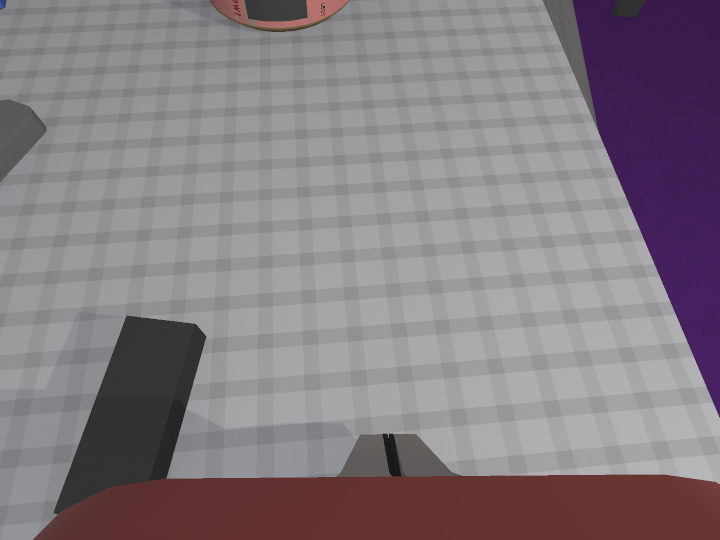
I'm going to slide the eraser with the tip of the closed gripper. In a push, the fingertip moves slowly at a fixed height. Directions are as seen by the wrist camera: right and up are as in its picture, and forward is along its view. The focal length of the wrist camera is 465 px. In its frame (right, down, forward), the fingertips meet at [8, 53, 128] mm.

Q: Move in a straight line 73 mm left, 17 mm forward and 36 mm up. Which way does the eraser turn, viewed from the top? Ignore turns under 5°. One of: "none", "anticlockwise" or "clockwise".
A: anticlockwise
